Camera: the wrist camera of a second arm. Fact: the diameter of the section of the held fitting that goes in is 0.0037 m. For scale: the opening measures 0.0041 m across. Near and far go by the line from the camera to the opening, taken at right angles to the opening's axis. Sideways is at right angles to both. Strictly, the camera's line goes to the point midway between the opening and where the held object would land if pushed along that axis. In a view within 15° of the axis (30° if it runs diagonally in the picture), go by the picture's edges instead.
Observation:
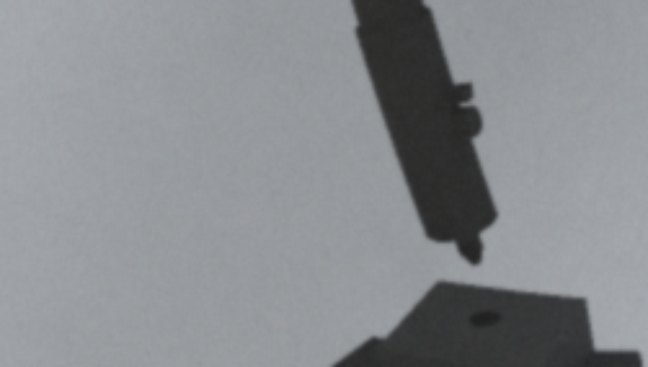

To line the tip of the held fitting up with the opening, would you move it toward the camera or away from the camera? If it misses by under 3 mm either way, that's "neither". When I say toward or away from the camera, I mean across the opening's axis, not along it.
Toward
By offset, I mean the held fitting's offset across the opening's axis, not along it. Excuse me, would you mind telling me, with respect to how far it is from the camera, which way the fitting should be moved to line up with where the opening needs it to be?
Nearer the camera
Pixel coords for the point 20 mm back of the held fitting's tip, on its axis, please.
(429, 133)
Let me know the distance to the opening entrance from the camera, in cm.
13.8 cm
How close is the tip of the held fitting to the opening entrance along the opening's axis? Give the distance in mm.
2 mm
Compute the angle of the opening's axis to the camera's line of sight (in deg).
58°
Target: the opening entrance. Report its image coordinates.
(484, 318)
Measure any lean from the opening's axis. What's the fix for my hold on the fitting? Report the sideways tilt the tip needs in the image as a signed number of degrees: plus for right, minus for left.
-9°
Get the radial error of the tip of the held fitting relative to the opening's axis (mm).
11 mm
